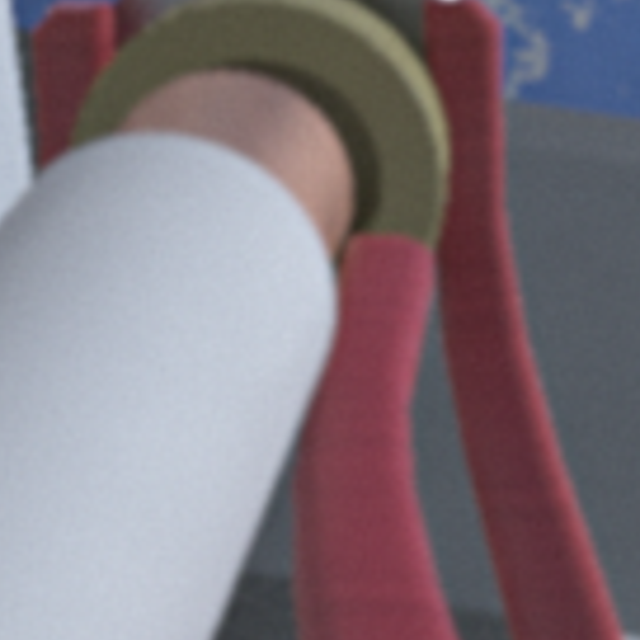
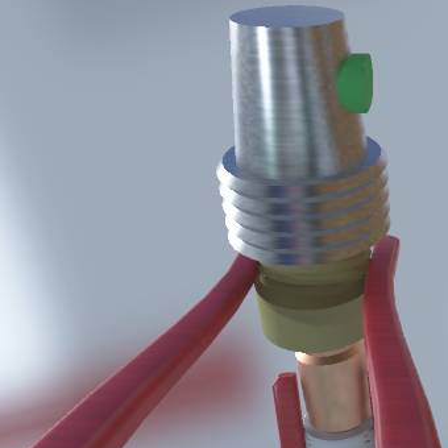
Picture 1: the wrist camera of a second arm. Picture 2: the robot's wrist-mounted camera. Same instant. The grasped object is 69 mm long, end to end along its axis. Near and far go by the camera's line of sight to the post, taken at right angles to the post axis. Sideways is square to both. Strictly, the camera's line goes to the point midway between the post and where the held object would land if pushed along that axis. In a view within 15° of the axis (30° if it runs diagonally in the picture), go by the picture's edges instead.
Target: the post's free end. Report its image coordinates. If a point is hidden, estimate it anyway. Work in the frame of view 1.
(233, 182)
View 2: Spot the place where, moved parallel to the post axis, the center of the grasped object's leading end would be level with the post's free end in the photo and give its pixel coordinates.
(326, 347)
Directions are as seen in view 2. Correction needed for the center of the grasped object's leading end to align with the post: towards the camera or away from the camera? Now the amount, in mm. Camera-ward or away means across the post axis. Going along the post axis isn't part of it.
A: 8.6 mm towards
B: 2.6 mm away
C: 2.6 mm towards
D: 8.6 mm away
B
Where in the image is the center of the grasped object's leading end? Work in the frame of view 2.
(321, 317)
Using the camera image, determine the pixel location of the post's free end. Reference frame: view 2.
(329, 341)
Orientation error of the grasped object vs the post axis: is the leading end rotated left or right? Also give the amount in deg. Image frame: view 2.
3.1° left
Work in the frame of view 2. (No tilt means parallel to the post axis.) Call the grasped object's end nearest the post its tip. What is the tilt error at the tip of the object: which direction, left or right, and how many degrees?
Left, 3.1°
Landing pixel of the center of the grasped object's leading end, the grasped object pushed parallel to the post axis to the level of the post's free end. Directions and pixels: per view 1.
(236, 218)
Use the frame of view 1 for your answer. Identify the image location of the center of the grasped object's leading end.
(257, 182)
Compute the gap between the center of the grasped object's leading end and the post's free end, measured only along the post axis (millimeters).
8.3
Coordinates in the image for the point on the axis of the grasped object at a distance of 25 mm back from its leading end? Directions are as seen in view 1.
(284, 128)
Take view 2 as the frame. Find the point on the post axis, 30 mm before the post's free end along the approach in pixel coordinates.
(309, 227)
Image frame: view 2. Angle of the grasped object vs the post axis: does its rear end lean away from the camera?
no
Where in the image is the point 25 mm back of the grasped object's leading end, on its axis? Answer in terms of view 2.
(311, 224)
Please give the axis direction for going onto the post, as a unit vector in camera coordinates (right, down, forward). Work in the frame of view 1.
[0.00, 0.33, -0.95]
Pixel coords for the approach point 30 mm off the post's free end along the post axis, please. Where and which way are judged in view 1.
(302, 70)
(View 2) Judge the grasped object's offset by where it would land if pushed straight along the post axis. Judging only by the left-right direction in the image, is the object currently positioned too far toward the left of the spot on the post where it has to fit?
Yes
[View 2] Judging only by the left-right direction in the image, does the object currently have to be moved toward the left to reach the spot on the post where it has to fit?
No
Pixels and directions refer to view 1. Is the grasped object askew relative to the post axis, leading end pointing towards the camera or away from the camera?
towards
